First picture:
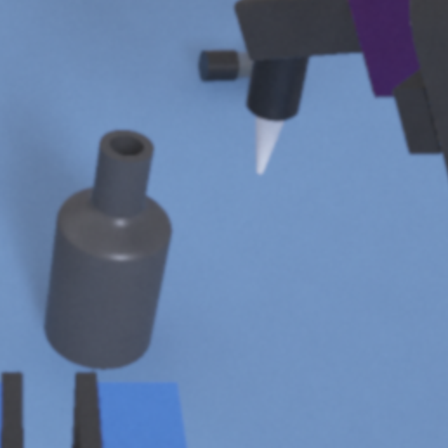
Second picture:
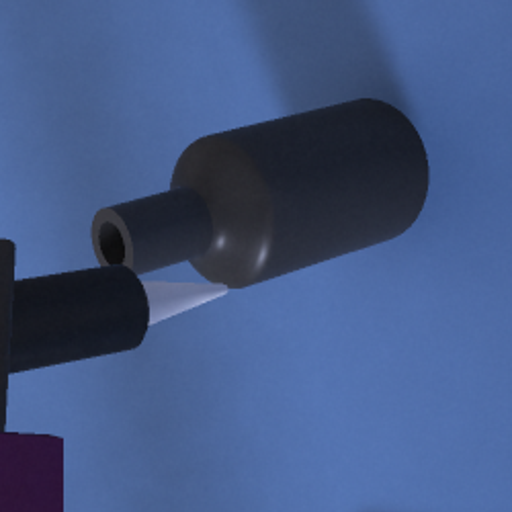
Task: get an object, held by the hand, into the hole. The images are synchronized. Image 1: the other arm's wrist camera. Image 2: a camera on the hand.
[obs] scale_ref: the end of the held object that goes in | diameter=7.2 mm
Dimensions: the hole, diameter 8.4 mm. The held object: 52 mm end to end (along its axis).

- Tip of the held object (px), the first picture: (259, 172)
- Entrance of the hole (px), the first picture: (126, 145)
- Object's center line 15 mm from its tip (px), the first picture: (270, 116)
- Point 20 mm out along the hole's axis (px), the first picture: (137, 76)
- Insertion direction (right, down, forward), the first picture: [-0.07, 0.78, 0.63]
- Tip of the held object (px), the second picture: (224, 289)
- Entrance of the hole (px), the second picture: (111, 244)
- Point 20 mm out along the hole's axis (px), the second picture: (14, 272)
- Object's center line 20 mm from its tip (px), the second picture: (107, 310)
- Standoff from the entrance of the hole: 1.5 mm
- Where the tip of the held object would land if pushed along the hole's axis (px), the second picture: (232, 286)
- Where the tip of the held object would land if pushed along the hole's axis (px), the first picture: (258, 177)

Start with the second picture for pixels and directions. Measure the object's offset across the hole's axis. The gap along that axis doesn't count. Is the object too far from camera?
No

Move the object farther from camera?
Yes

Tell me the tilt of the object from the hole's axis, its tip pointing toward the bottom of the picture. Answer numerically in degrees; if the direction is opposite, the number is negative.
7

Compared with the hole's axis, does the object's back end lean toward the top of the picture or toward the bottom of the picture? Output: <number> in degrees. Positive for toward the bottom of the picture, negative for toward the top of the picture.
-7

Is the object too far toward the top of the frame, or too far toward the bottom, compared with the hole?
Too far toward the bottom

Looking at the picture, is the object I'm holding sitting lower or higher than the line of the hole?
lower

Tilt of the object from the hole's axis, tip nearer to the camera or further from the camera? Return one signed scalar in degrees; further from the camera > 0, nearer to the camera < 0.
0
